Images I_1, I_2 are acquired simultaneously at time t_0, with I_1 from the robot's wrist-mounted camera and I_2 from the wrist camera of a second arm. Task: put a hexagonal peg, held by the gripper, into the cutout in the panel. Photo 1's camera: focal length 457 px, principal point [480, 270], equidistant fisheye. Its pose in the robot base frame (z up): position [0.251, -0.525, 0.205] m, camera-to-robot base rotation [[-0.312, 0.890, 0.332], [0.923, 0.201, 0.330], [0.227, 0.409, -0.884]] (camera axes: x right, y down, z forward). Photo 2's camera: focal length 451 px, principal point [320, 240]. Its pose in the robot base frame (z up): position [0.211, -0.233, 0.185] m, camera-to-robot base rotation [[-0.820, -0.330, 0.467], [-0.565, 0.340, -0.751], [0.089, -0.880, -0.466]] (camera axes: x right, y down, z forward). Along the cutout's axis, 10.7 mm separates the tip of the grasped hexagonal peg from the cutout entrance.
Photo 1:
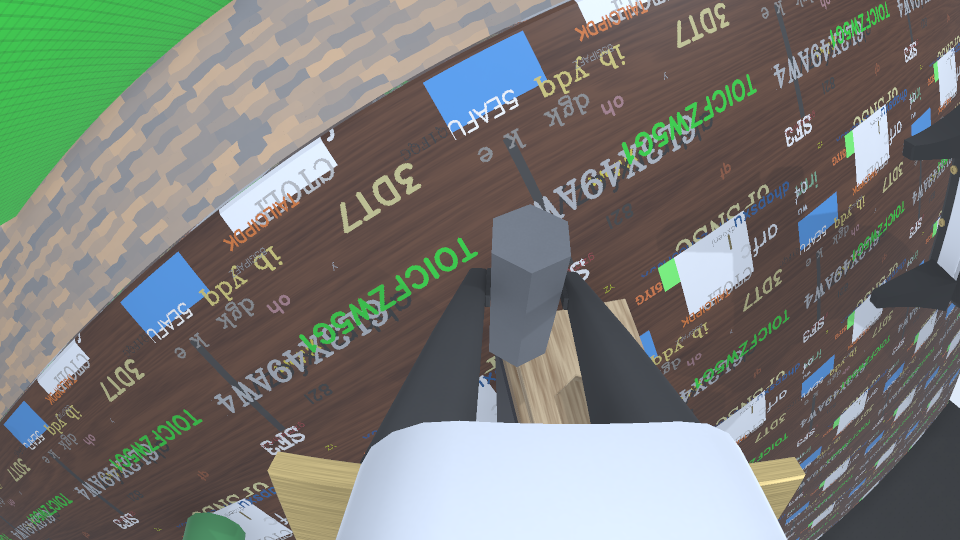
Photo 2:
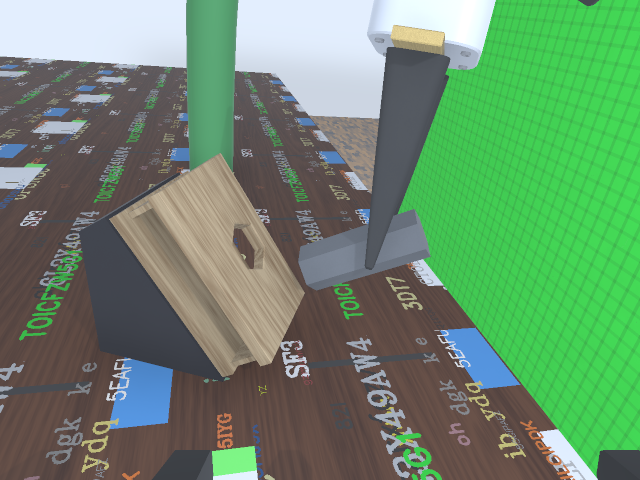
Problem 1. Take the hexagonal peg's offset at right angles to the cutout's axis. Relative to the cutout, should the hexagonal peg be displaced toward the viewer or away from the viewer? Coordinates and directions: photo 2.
Toward the viewer
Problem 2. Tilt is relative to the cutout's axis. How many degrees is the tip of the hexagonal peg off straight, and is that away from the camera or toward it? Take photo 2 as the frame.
6°, toward the camera
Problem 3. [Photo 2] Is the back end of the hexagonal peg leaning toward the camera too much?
No
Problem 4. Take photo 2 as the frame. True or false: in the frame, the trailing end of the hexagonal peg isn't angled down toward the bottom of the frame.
False
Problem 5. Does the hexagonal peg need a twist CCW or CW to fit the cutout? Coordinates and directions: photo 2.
It needs a 15° twist CCW.
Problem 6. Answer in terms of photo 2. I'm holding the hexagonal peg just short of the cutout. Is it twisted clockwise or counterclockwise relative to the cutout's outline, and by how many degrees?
Clockwise, 15 degrees.
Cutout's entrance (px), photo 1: [585, 404]
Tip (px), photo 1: [517, 337]
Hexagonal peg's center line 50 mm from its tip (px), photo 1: [525, 276]
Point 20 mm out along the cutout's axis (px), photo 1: [599, 393]
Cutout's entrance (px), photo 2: [249, 245]
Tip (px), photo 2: [308, 268]
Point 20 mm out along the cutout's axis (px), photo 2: [279, 233]
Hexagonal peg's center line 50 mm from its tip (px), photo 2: [384, 244]
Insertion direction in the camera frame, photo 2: [-0.85, 0.34, 0.40]
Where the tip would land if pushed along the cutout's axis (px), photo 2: [294, 273]
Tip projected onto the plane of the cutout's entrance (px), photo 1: [513, 346]
